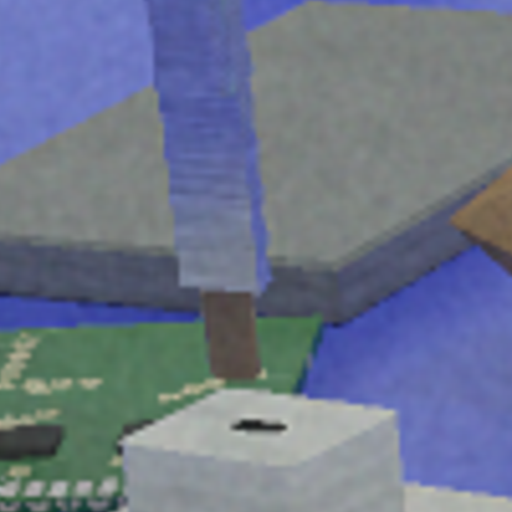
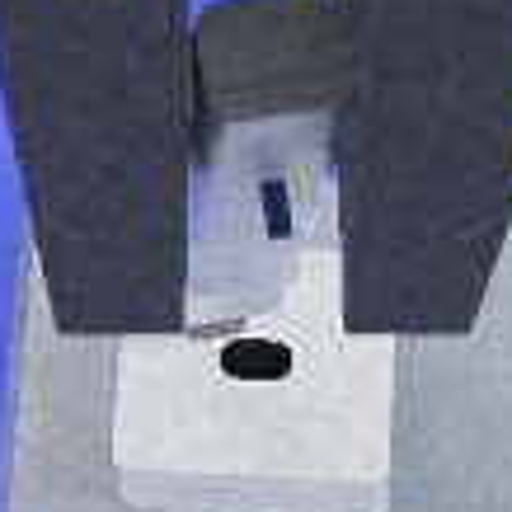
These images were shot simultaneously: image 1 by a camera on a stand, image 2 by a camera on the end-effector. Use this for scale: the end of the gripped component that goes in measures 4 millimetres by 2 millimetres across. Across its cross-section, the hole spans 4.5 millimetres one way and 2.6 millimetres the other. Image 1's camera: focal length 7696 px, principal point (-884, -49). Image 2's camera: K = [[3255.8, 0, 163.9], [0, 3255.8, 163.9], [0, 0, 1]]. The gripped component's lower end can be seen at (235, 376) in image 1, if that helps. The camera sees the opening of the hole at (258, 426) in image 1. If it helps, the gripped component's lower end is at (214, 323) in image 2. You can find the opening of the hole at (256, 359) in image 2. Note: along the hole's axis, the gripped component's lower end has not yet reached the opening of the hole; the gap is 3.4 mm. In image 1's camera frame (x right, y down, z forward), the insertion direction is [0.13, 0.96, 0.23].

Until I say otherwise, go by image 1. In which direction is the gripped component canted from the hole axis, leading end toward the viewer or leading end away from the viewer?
Away
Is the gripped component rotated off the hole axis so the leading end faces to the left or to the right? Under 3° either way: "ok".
ok
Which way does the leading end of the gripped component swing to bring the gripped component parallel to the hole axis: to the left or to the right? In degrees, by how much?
0°
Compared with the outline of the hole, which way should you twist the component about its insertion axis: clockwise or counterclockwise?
Twist it clockwise.
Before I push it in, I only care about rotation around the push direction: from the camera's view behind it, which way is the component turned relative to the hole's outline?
Counterclockwise
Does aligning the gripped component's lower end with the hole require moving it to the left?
No
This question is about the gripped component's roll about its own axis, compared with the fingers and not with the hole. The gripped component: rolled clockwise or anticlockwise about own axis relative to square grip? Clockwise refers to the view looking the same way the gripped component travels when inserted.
Anticlockwise
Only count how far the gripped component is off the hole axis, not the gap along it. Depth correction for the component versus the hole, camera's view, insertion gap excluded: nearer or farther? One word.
nearer
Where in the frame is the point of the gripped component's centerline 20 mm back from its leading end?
(209, 135)
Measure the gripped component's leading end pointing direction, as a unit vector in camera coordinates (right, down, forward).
[0.15, 0.91, 0.39]
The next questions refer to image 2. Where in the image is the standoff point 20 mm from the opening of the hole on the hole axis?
(243, 242)
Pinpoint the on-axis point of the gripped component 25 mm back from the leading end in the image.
(234, 234)
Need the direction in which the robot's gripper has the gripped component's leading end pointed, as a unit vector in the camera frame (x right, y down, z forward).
[-0.02, 0.23, 0.97]
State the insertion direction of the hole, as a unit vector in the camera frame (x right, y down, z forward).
[0.06, 0.37, 0.93]
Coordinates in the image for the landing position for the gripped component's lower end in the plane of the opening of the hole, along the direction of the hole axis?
(217, 342)
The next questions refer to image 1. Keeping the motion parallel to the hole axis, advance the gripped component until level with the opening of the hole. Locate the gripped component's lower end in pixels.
(240, 419)
